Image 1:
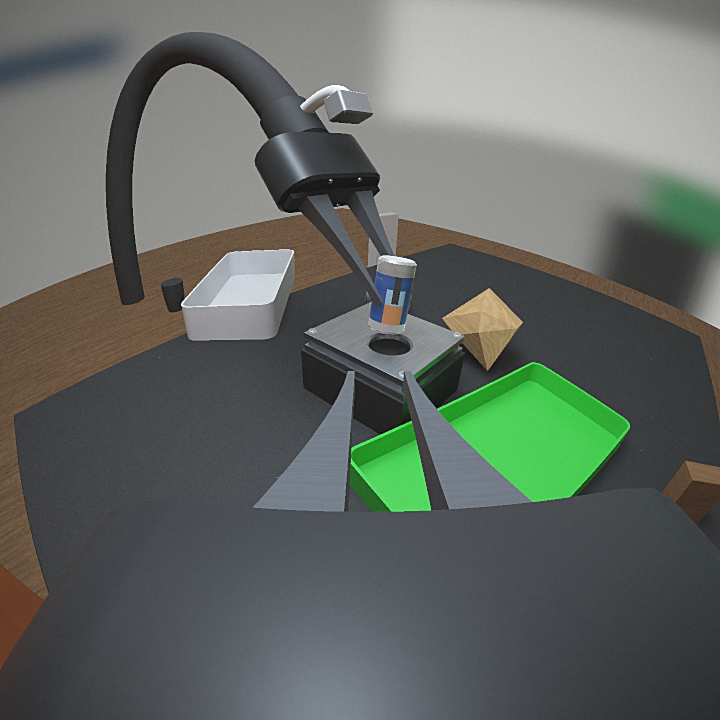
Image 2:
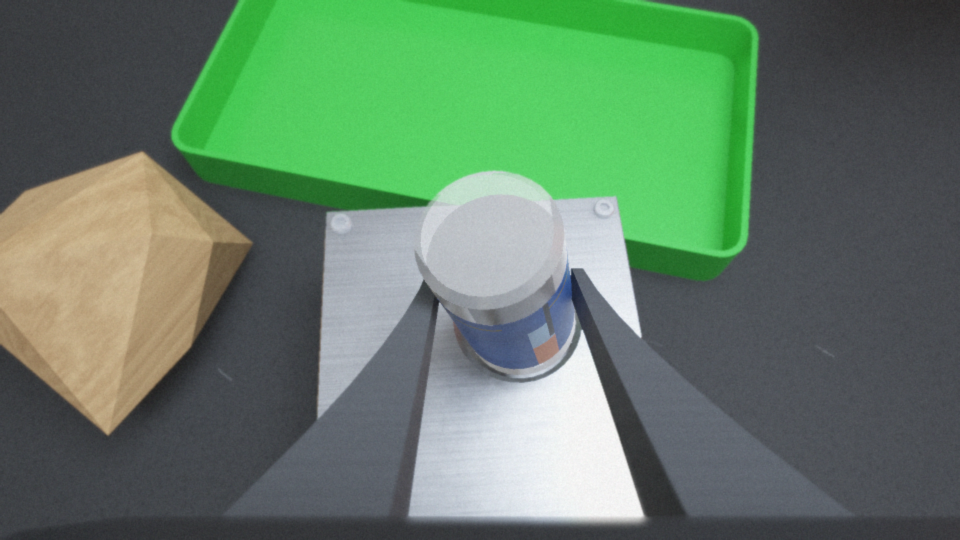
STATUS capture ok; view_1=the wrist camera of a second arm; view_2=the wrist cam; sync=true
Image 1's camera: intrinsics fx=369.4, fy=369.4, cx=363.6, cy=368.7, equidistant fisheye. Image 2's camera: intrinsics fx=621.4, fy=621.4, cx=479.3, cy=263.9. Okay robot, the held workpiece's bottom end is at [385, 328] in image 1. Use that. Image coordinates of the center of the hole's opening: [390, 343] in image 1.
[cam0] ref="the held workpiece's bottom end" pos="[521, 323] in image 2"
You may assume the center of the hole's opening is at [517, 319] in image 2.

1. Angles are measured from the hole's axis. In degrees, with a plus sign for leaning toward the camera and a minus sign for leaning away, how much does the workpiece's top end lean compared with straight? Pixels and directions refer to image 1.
-8.9°

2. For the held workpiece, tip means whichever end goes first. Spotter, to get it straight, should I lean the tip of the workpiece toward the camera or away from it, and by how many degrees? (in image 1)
Away from the camera, 8.9°

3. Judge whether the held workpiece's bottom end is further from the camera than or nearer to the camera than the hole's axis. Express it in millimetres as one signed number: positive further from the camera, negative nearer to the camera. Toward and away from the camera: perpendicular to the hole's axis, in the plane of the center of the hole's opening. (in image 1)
3

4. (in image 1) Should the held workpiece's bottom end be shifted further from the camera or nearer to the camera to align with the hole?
Nearer

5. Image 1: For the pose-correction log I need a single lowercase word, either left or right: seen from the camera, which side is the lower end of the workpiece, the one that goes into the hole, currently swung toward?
left

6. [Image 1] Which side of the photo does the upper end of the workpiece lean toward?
The right.
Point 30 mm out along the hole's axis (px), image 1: [392, 311]
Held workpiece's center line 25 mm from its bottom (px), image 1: [390, 301]
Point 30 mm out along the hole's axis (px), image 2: [523, 281]
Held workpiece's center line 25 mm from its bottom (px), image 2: [509, 294]
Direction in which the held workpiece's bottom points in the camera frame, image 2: [0.18, 0.39, 0.91]
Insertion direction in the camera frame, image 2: [0.00, 0.41, 0.91]
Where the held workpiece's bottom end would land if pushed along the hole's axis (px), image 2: [518, 336]
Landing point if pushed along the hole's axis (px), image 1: [385, 340]
